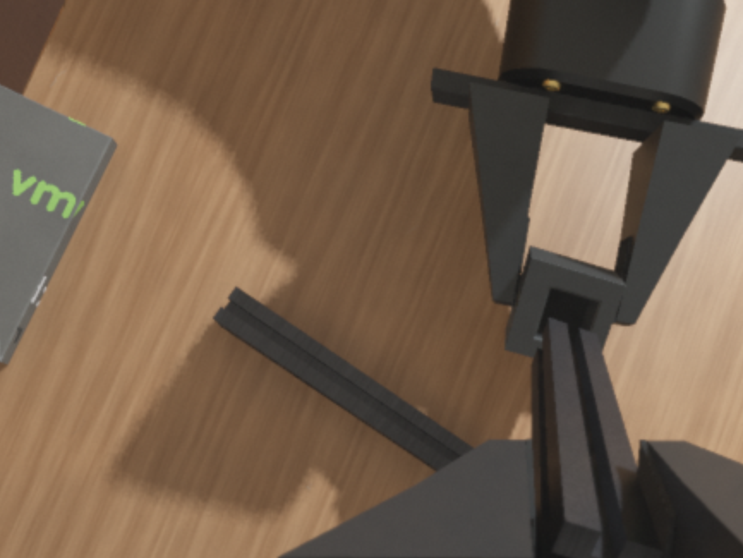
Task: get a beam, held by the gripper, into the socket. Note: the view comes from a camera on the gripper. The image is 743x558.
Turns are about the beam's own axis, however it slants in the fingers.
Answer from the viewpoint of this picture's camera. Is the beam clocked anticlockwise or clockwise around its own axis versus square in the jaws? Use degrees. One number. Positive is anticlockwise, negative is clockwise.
-19
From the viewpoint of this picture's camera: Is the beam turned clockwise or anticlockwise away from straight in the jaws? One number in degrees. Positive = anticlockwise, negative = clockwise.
-19
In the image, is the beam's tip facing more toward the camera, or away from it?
away
